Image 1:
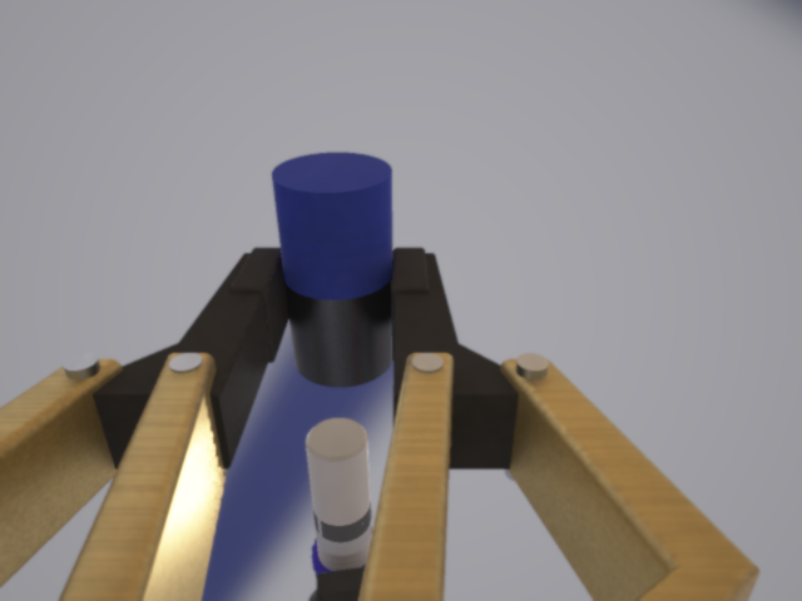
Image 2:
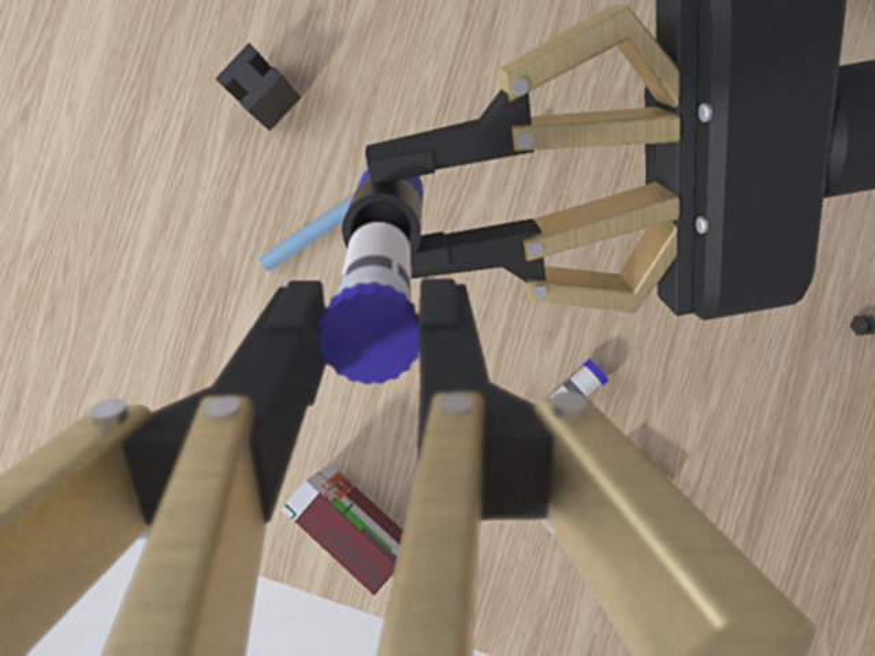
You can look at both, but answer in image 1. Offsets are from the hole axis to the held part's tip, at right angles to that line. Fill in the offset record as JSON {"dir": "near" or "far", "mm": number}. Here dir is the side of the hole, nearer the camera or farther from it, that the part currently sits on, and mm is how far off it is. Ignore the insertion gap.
{"dir": "near", "mm": 1.5}
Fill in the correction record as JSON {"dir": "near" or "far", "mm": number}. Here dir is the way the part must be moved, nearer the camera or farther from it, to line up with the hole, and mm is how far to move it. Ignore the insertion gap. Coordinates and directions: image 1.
{"dir": "far", "mm": 1.5}
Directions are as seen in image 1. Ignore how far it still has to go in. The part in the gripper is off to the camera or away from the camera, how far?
To the camera, 1.5 mm.
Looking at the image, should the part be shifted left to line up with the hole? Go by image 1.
No
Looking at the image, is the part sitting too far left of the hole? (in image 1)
Yes
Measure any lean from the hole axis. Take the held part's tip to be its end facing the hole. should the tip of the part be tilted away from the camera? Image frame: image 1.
no
